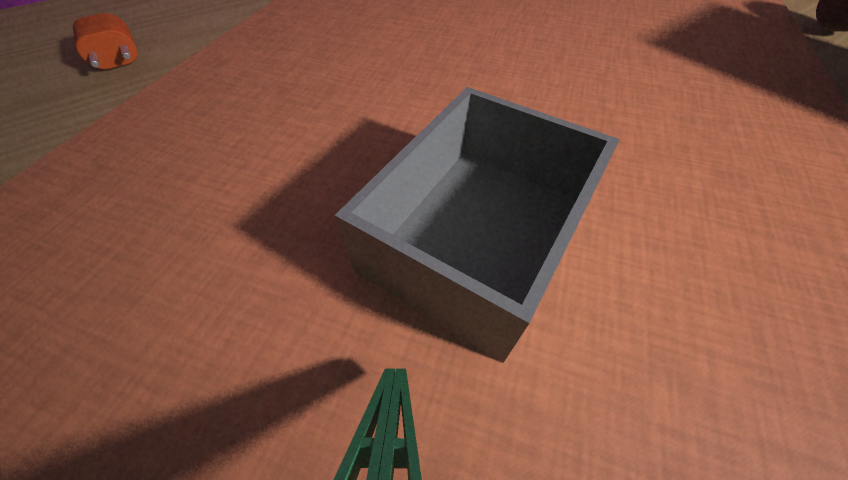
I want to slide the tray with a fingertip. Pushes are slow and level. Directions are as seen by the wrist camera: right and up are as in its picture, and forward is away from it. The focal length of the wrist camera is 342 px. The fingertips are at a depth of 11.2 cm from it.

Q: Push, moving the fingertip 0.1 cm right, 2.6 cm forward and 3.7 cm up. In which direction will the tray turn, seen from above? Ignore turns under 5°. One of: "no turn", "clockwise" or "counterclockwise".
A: clockwise
